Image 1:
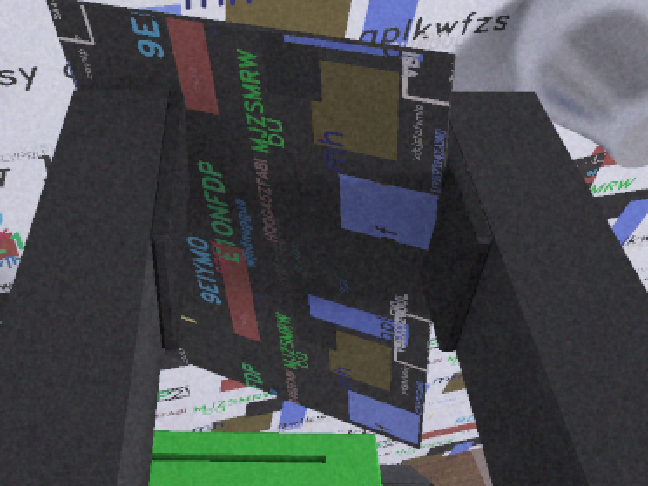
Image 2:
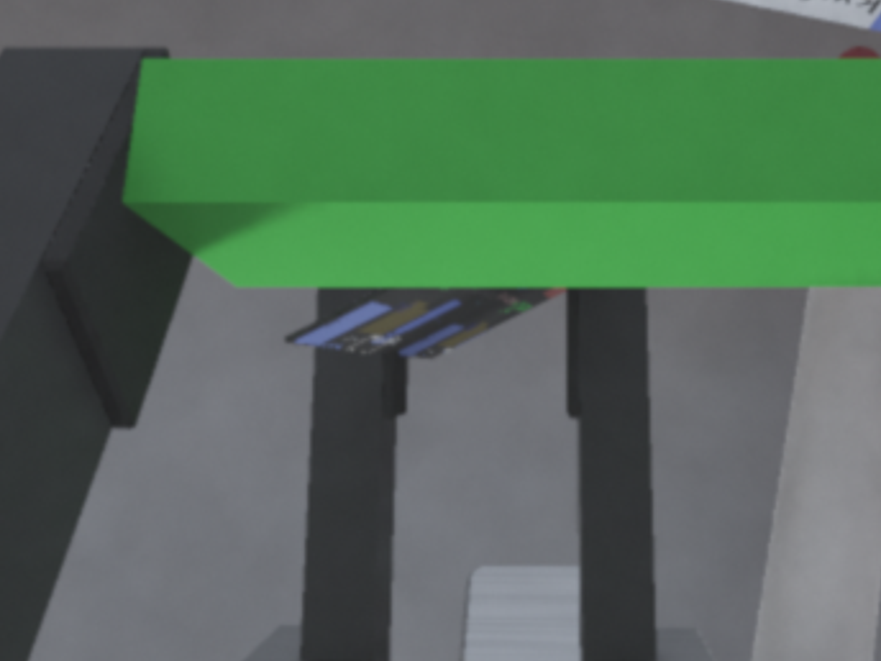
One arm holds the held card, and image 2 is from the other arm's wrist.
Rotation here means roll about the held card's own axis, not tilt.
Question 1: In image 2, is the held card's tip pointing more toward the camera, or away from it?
Toward

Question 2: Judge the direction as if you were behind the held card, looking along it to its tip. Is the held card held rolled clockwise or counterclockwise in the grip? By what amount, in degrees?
25° clockwise

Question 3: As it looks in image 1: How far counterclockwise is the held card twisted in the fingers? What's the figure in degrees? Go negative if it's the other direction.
-25

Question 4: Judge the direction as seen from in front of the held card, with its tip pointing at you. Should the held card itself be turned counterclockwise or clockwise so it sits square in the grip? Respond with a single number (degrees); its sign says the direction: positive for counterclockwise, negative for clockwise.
-25

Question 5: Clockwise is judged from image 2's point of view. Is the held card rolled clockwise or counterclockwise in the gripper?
Counterclockwise
